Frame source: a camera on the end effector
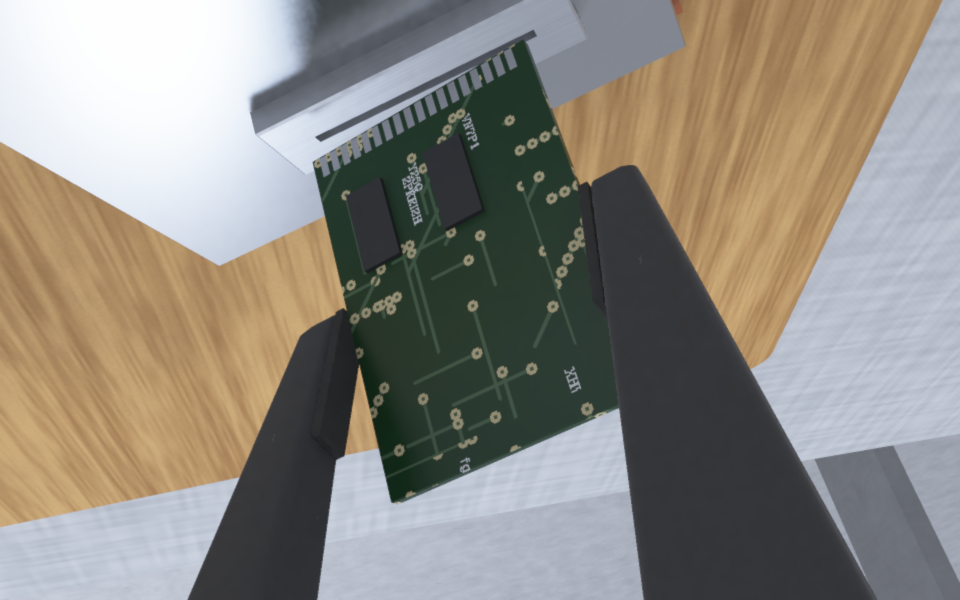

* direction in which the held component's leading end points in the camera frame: [-0.26, -0.86, 0.45]

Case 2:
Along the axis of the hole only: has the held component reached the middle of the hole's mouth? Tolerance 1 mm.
no
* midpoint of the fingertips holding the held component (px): (465, 261)
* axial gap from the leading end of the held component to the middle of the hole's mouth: 5.5 mm
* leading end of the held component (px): (416, 104)

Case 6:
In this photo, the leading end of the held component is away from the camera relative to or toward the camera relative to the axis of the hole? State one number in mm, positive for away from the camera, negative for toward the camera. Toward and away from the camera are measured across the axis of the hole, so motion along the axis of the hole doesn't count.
-4.2

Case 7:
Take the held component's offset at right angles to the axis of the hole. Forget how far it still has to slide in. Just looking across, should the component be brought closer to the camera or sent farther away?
farther away

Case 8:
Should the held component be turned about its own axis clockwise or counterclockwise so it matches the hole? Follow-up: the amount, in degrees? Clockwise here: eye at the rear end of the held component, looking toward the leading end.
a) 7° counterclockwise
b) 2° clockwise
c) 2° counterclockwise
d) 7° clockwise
d

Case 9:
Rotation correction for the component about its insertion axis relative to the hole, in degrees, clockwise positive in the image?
+7
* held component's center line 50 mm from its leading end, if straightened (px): (511, 401)
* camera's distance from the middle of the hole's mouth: 17.0 cm
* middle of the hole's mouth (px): (423, 87)

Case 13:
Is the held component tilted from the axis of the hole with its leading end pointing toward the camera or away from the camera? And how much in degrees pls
away, 3°

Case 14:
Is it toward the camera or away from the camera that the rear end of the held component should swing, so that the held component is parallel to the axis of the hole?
away

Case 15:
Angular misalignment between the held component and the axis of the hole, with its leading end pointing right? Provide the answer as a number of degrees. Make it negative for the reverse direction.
+1
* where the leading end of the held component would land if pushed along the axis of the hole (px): (407, 76)
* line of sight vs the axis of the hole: 55°
